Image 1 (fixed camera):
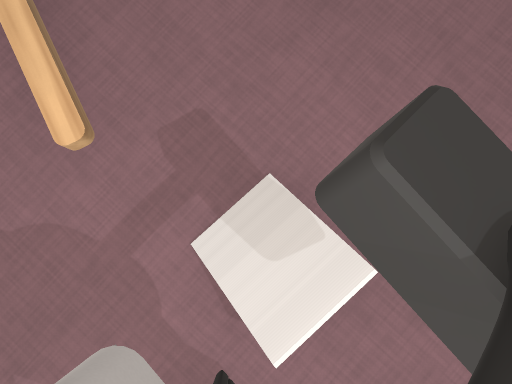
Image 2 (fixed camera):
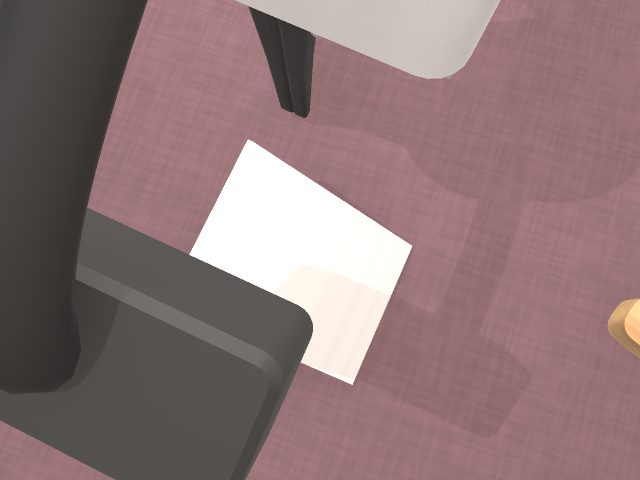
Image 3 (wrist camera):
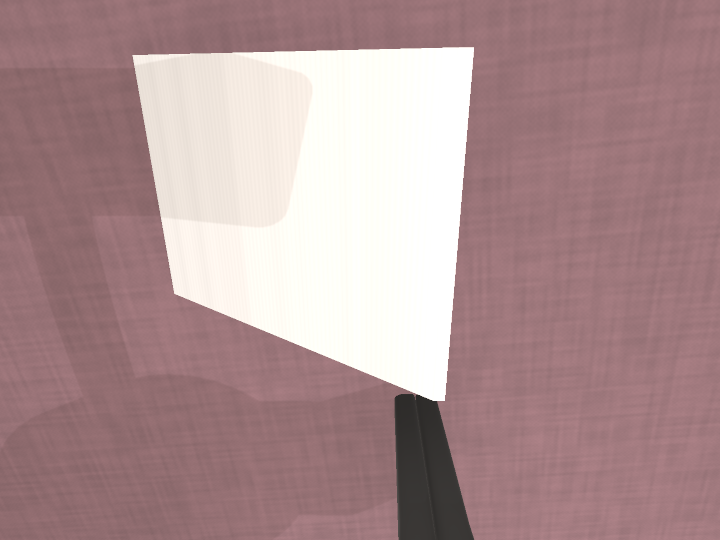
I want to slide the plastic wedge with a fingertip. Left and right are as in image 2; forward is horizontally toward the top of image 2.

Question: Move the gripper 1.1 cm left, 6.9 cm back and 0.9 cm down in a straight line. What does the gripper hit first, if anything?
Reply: The plastic wedge
